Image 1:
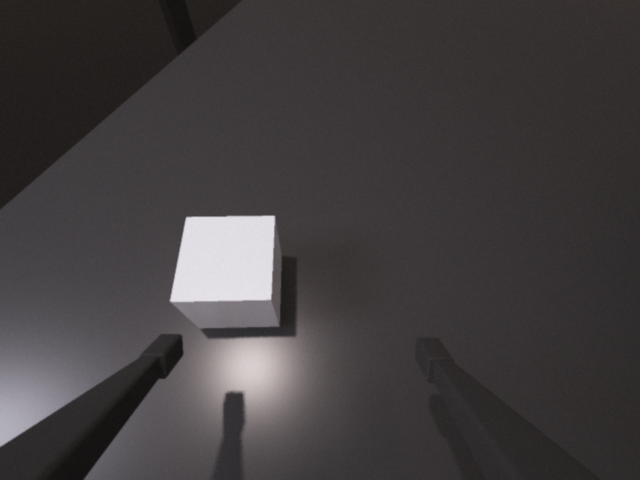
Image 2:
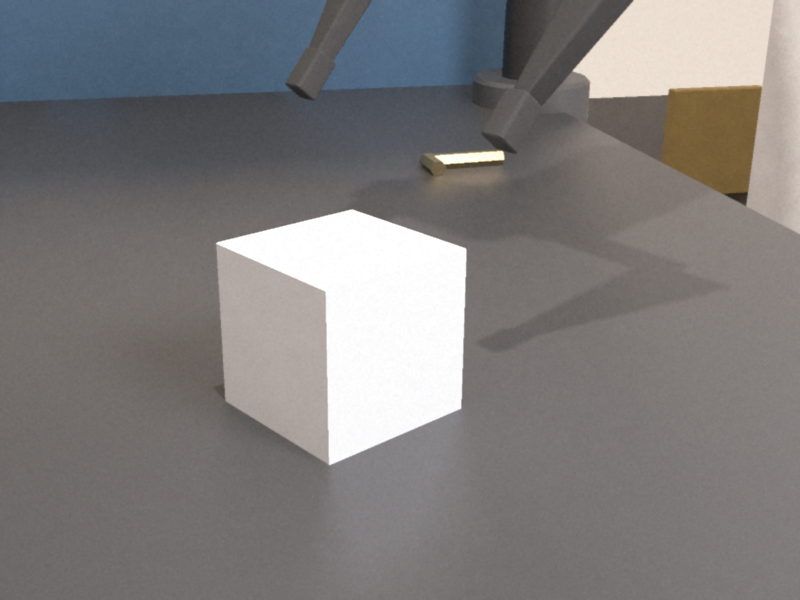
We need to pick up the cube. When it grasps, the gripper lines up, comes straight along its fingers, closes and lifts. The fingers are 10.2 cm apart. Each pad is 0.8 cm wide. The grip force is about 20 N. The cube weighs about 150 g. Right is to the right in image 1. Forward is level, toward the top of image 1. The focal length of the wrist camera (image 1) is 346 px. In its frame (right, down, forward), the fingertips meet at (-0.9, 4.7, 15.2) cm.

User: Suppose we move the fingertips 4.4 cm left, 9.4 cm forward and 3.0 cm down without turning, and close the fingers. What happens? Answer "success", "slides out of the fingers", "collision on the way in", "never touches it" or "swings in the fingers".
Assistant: slides out of the fingers

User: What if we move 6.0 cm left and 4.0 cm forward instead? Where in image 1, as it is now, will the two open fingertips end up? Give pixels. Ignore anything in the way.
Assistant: (76, 262) and (283, 265)

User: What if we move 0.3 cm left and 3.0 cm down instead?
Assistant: (195, 358) and (393, 360)

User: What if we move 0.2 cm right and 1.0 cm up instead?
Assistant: (179, 339) and (425, 343)
